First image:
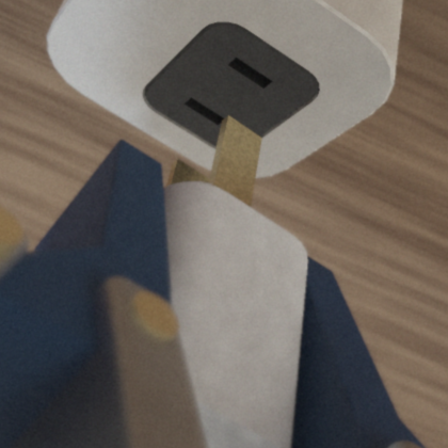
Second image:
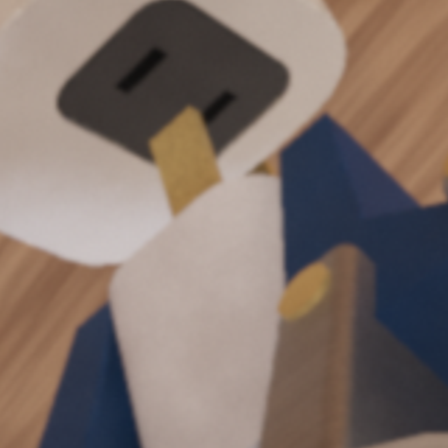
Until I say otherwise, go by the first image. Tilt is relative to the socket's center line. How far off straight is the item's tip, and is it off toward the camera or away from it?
6°, away from the camera

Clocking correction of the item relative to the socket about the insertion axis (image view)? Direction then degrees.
CCW 2 deg

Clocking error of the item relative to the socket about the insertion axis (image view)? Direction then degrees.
CW 2 deg

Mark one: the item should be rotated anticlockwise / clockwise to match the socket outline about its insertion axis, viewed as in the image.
anticlockwise

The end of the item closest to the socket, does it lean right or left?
It leans left.

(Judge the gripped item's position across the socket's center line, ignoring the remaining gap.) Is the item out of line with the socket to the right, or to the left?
right
